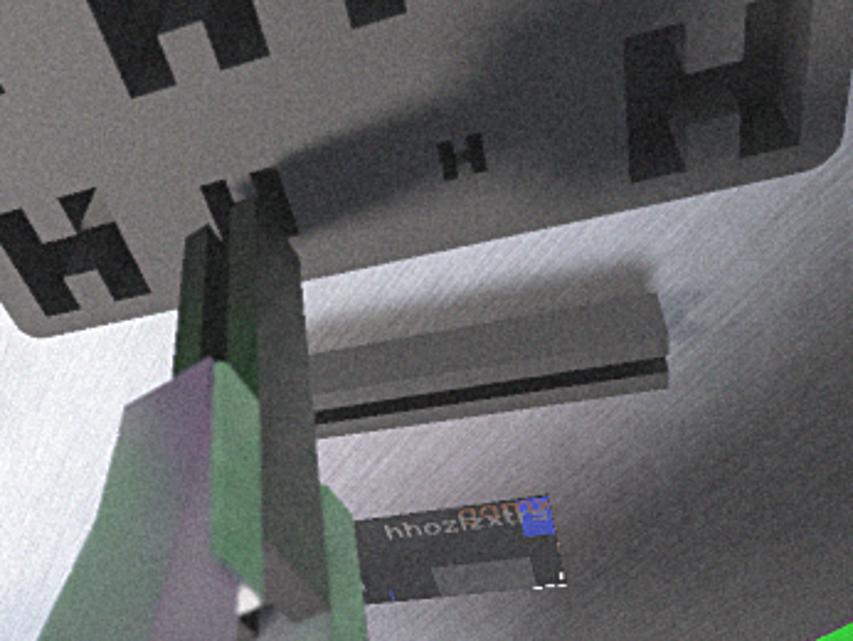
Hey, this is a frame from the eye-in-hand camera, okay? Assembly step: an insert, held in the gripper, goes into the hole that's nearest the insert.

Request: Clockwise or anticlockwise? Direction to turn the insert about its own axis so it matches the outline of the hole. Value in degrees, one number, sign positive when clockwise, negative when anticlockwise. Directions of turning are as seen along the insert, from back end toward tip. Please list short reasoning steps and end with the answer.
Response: Across its tip, its midline runs from (209, 268) to (277, 226)
Matched to the hole, that would run from (204, 260) to (282, 235)
So it's rolled about 14° anticlockwise
=> 14

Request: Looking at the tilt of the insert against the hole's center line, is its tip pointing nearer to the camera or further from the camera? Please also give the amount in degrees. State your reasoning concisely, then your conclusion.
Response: If it were straight, the insert would be seen about 35° from end-on
It's seen about 28° from end-on
Its back end leans 35 - 28 = 7° nearer to the camera, so its tip points further from the camera
=> Further, 7°

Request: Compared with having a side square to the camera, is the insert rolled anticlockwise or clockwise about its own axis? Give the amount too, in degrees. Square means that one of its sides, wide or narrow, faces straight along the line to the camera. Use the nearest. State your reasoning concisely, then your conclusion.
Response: Across its tip, its midline runs from (209, 268) to (277, 226)
Square to the camera, that would run from (201, 247) to (284, 247)
So it's rolled about 34° anticlockwise
=> Anticlockwise, 34°

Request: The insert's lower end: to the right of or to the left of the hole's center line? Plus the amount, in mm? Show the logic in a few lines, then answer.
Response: Tip at (243, 247), hole at (250, 210)
Gap along the axis ≈ 14.7 mm
Pushed straight in, it lands at (250, 210)
Its miss has a component of 0.0 px to the right
Scale that way ≈ 4.27 px/mm
Offset = 0.0 / 4.27 = 0.0 mm
=> 0.0 mm

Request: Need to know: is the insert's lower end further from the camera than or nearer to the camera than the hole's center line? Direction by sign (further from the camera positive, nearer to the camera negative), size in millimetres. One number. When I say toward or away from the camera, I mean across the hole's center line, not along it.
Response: 0.0

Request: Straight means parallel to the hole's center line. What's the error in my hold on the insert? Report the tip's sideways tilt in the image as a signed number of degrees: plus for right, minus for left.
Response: -6°

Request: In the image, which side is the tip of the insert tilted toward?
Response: Left
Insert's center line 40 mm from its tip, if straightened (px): (218, 367)
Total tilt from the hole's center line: 9°
